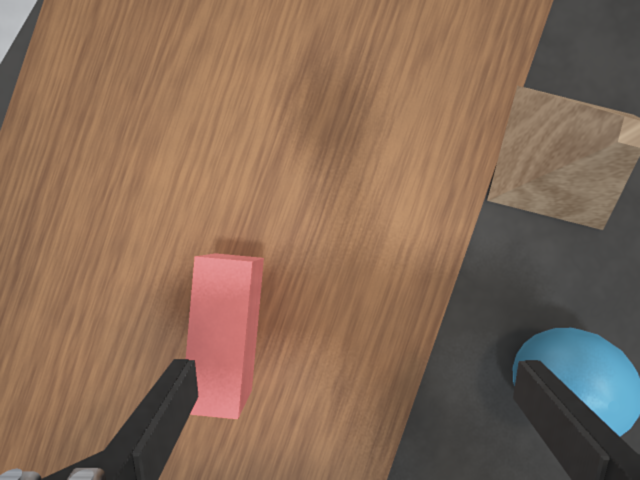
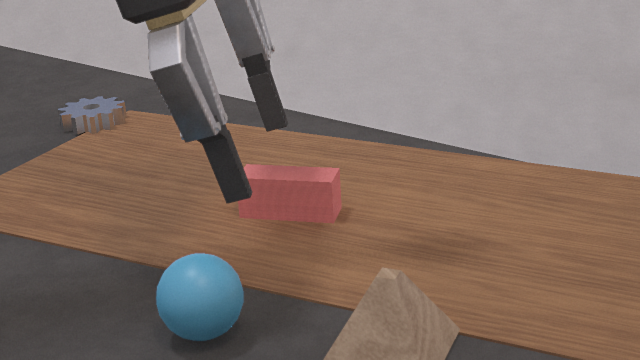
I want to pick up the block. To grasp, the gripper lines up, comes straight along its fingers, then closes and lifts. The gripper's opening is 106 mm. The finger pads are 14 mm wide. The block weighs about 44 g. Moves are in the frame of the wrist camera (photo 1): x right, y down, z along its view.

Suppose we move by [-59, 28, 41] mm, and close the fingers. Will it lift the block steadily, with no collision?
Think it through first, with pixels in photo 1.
Open fingertips: [94, 406] and [332, 407]
Their height above the table: 23 mm
Way in: clear.
The fingers overlap it by 8 mm from their tips.
Width at the pads: 24 mm
Once gripped, the pads press on it head-on.
Weight: about 44 g
Center of mass: [225, 329]
The pads can hold that.
Answer: Yes.

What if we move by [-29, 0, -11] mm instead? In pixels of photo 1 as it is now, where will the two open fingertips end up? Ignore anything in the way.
[90, 391] and [438, 393]

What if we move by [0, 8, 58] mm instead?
[235, 351] and [453, 352]

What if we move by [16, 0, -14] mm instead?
[235, 395] and [593, 396]

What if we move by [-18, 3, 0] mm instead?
[142, 385] and [459, 387]
